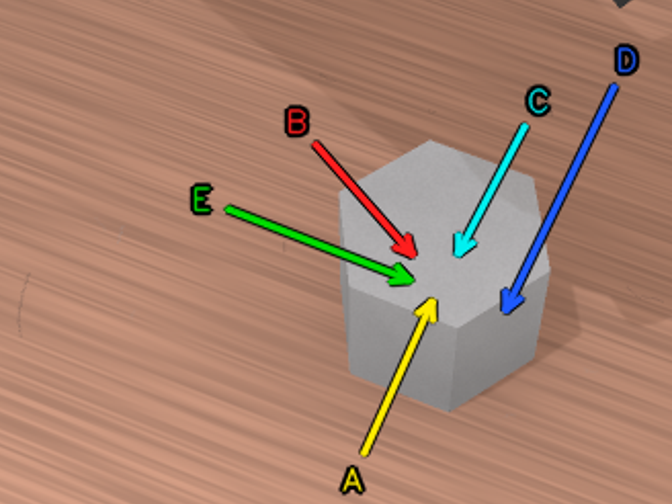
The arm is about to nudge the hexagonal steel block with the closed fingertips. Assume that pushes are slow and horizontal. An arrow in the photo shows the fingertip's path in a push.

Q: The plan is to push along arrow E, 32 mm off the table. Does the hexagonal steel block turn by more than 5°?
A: Yes.
